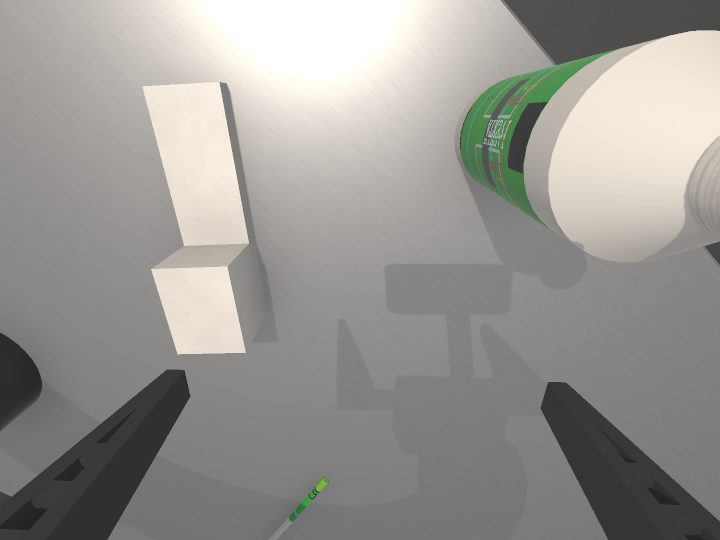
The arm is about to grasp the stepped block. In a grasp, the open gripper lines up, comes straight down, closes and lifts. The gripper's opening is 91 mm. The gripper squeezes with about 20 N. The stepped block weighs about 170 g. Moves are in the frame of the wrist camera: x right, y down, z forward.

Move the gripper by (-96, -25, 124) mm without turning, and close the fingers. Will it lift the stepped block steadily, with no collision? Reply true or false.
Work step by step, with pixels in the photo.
Open fingertips: (129, 276) and (278, 280)
Their height above the table: 45 mm
Way in: clear.
The fingers overlap it by 6 mm from their tips.
Width at the pads: 45 mm
Once gripped, the pads press on it head-on.
Weight: about 170 g
Center of mass: (214, 262), 1 mm horizontally from the middle of where it's gripped
The pads can hold that.
Answer: true

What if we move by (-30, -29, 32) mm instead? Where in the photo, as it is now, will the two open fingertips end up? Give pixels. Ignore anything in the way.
(147, 269) and (408, 276)

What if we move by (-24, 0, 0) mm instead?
(95, 383) and (450, 395)

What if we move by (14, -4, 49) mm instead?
(282, 334) and (513, 341)

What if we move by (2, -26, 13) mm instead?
(216, 279) and (528, 287)

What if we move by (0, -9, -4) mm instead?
(179, 351) and (553, 363)

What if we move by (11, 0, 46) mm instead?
(272, 345) and (509, 352)

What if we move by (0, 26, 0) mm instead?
(187, 485) and (544, 499)
